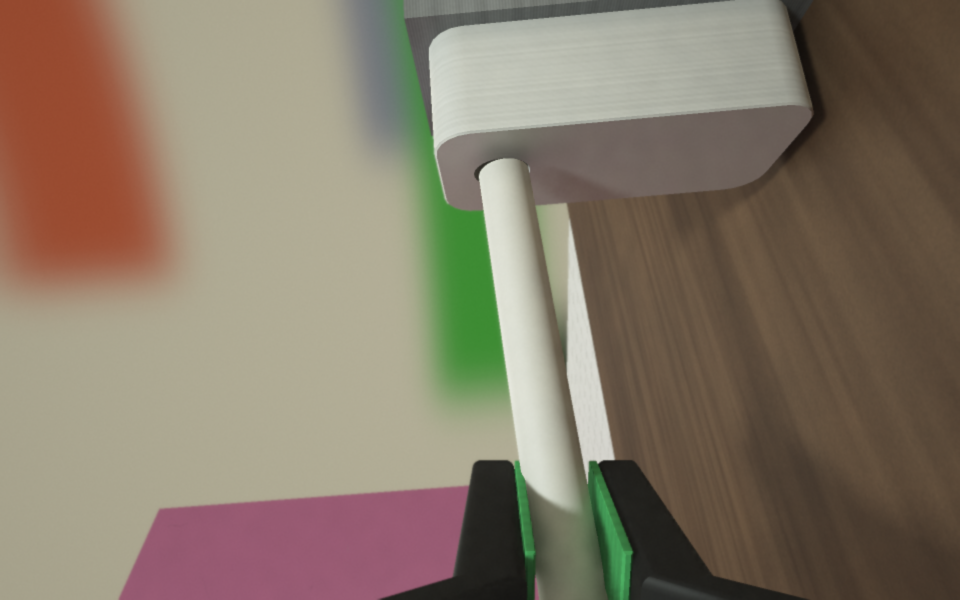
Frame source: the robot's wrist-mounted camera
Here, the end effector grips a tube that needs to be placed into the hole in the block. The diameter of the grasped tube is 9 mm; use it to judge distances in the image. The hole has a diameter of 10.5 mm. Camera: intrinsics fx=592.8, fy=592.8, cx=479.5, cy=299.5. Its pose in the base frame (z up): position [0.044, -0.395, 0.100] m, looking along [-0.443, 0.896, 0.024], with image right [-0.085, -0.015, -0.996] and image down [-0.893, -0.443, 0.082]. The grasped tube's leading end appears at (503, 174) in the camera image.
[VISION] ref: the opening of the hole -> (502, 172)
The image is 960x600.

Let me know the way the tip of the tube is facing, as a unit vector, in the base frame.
[0.63, 0.78, 0.05]
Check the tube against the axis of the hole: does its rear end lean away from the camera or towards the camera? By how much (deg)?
towards, 9 degrees
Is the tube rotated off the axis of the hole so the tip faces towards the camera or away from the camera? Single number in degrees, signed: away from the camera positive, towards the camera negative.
+9
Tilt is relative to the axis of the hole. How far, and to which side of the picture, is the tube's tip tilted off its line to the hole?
3° to the left
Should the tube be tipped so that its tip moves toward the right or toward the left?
Its tip should move toward the right.
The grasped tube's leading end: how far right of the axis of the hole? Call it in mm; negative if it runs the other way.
0
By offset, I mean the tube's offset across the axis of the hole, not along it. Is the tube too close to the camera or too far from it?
Too close
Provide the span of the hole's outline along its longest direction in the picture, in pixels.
56 px
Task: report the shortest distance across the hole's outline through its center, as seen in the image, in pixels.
27 px
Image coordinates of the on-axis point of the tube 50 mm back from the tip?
(550, 455)
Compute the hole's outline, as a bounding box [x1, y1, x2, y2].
[474, 158, 529, 185]
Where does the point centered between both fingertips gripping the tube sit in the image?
(554, 492)
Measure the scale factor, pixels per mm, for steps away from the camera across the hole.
2.6
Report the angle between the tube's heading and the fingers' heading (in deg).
53 degrees
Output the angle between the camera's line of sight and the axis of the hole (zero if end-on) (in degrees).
62 degrees
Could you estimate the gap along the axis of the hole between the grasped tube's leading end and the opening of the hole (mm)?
3 mm
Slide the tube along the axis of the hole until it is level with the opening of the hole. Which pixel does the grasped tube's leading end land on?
(502, 161)
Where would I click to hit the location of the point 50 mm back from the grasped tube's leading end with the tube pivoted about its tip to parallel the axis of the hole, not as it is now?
(530, 462)
